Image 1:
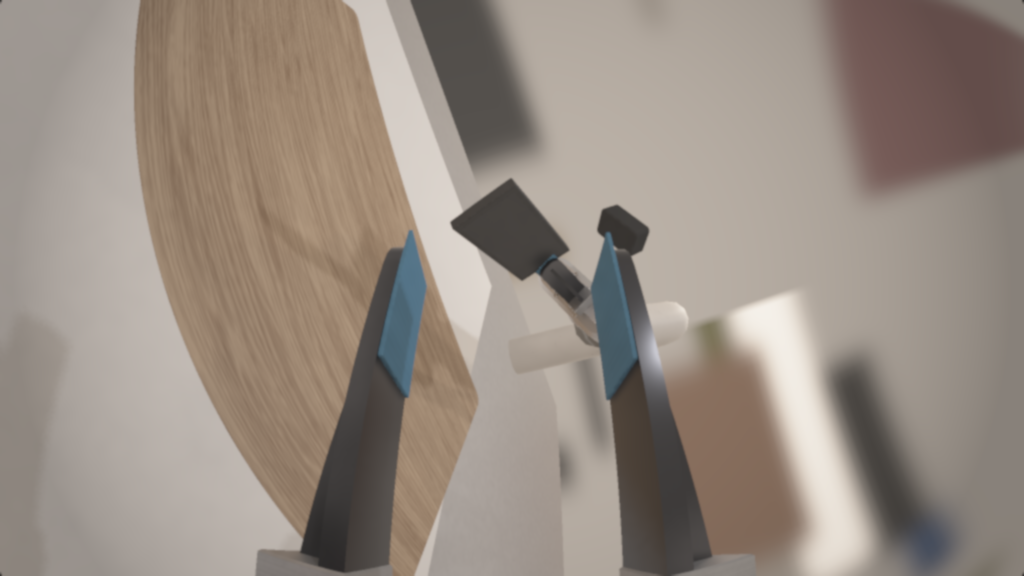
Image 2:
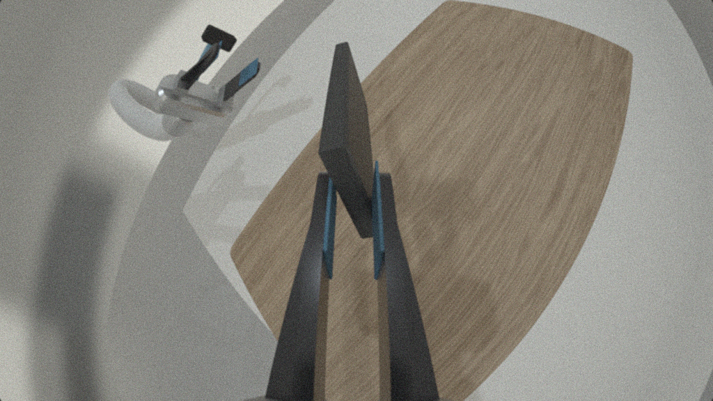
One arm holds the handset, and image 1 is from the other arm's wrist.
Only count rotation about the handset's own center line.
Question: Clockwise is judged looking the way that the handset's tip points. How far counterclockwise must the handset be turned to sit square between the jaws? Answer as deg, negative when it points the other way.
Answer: -15.8
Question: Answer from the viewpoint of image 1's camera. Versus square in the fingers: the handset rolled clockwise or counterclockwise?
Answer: clockwise
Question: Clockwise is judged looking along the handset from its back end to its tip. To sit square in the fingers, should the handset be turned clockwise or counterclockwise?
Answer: clockwise
